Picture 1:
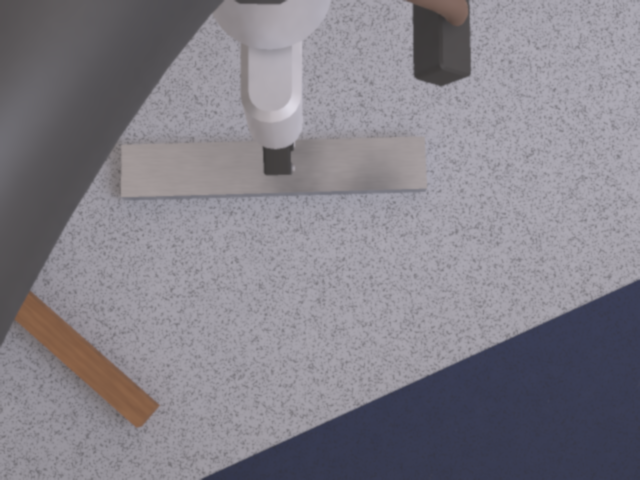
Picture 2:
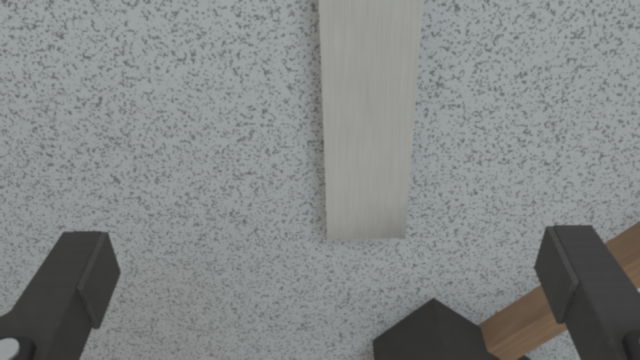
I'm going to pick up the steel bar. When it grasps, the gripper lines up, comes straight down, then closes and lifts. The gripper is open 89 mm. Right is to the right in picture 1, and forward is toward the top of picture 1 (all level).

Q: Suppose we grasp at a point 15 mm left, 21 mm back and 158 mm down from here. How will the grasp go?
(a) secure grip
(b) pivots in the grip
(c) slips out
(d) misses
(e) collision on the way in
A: a
